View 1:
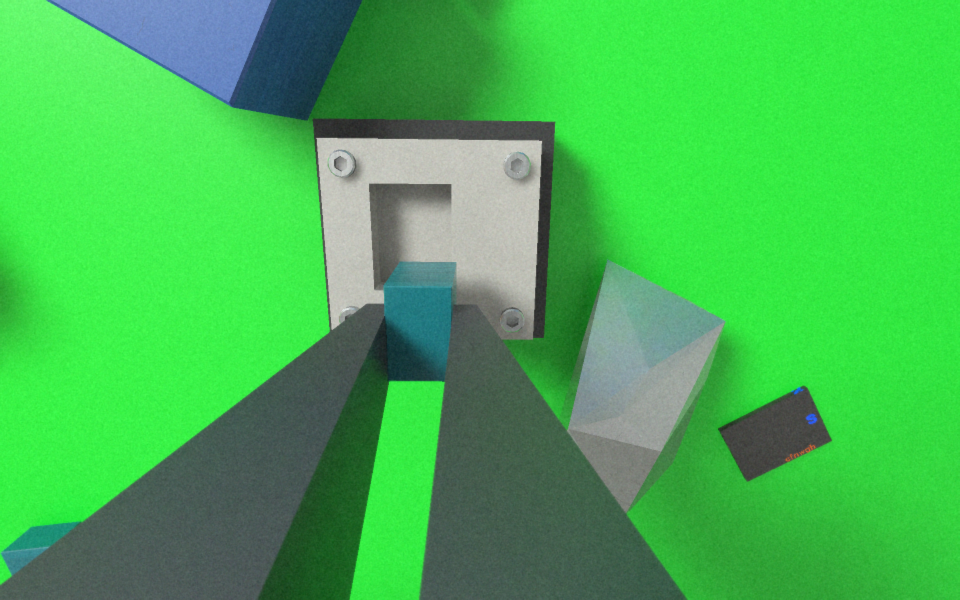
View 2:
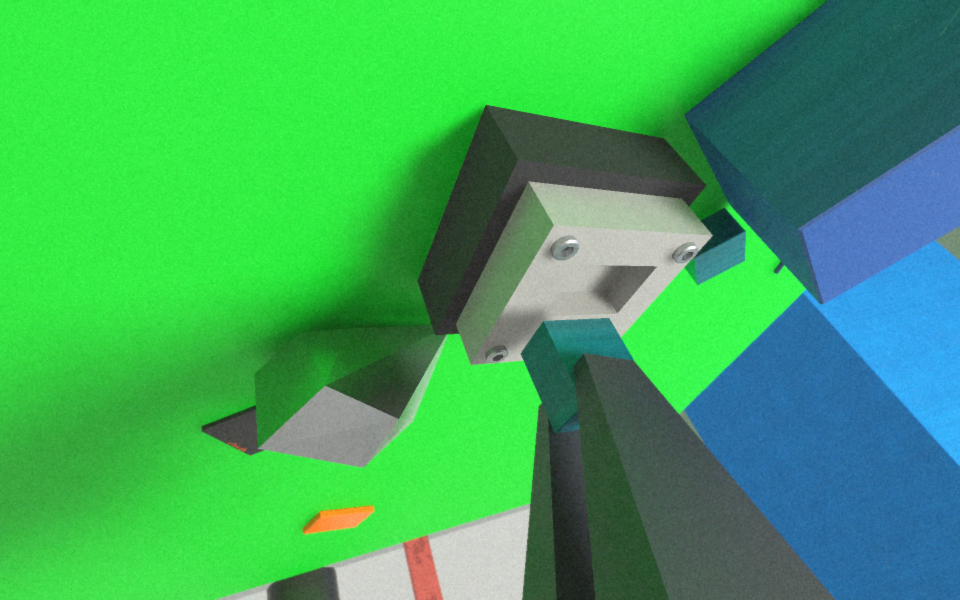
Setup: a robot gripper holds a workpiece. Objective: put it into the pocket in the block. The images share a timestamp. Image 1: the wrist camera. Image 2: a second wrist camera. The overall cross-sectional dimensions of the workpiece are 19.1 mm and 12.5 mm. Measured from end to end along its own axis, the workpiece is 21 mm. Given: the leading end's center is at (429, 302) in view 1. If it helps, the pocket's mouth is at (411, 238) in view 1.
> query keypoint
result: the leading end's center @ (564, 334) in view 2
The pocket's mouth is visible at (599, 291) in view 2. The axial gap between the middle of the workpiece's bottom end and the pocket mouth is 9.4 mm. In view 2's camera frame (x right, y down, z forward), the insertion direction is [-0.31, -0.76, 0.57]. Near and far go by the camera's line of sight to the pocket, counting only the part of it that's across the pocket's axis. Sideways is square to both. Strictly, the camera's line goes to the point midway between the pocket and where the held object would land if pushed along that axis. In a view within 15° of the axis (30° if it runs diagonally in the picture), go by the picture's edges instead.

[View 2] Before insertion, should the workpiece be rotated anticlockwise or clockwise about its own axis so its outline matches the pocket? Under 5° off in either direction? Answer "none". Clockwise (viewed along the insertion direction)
none

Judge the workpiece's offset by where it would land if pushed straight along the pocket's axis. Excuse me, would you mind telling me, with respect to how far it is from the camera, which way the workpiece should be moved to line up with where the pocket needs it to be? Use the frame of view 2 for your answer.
Farther from the camera

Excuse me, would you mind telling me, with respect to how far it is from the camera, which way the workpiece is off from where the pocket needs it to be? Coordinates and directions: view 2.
Too near the camera
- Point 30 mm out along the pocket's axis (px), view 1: (391, 267)
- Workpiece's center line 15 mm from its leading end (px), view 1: (422, 324)
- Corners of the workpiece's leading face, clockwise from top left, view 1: (400, 261), (456, 261), (456, 342), (402, 341)
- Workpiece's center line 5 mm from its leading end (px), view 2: (573, 352)
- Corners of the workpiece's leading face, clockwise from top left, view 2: (542, 320), (608, 317), (583, 347), (519, 352)
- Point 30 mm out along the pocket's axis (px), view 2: (660, 394)
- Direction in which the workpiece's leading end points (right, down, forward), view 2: [-0.31, -0.76, 0.57]
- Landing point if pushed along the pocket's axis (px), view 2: (549, 304)
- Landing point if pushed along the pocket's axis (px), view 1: (432, 291)

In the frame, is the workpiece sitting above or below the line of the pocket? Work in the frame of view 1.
Below

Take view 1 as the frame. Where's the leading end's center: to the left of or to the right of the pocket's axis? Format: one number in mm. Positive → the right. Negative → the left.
5

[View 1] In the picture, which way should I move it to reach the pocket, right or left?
left
